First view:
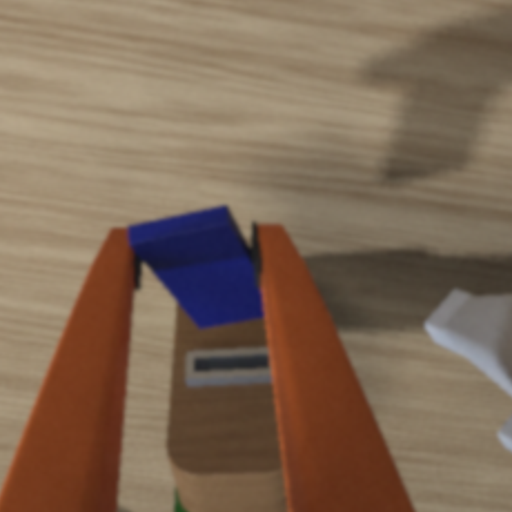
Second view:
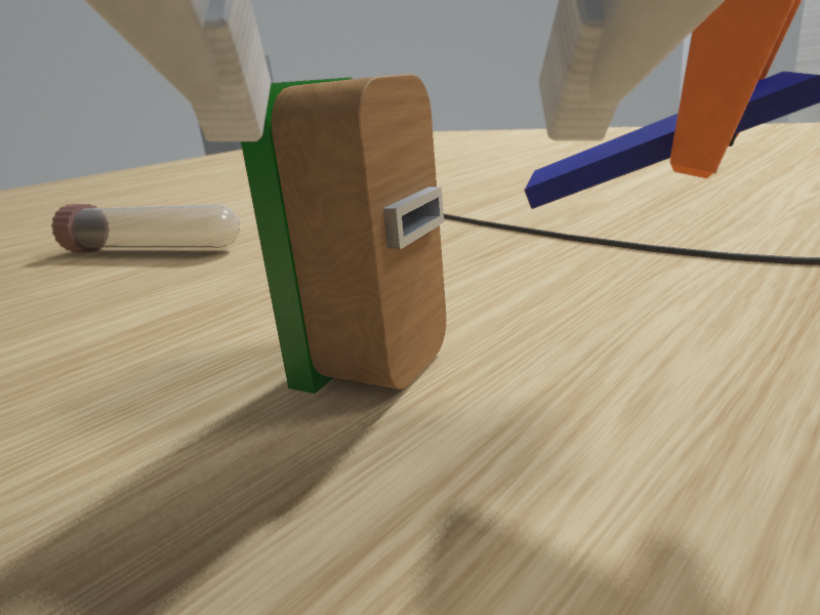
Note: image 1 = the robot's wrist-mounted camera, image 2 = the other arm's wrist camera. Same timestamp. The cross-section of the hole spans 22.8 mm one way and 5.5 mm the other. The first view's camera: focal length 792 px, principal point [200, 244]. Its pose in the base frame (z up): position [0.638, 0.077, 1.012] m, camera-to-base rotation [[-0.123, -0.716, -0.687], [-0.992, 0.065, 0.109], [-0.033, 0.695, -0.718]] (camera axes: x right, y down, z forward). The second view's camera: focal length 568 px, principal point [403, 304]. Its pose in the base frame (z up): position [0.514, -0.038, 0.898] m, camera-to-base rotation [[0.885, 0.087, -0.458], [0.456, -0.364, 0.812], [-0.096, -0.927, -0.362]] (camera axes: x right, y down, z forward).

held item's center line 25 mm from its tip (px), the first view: [213, 277]
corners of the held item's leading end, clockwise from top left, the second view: [533, 170], [540, 188], [531, 209], [523, 189]
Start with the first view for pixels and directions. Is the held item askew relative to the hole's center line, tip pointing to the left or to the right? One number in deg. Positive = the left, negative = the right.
-11
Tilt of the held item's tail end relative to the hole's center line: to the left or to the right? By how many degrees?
left, 11°
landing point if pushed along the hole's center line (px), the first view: [248, 383]
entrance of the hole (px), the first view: [231, 362]
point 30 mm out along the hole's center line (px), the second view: [533, 218]
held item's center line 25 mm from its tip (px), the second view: [645, 145]
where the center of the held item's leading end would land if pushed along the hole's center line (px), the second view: [411, 189]
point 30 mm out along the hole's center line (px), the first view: [220, 296]
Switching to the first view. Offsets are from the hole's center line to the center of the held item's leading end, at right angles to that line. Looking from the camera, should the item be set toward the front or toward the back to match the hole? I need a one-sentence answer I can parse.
It should be set toward the back.
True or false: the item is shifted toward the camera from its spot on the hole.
True
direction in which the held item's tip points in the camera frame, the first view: [0.28, 0.42, 0.86]
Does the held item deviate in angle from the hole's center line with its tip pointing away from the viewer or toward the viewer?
away
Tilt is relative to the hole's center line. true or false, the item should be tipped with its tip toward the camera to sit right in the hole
true
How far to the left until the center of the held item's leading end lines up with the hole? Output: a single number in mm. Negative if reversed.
4
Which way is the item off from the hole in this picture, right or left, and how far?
Right, 4 mm
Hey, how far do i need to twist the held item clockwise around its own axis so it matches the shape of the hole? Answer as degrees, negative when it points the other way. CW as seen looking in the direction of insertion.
3
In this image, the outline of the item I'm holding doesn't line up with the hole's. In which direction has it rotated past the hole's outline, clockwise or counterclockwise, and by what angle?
Counterclockwise, 3°.
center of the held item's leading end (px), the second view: [532, 188]
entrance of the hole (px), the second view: [422, 216]
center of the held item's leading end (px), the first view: [238, 314]
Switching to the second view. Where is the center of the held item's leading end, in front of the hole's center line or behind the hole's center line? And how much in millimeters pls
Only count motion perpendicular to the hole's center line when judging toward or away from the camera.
in front, 7 mm
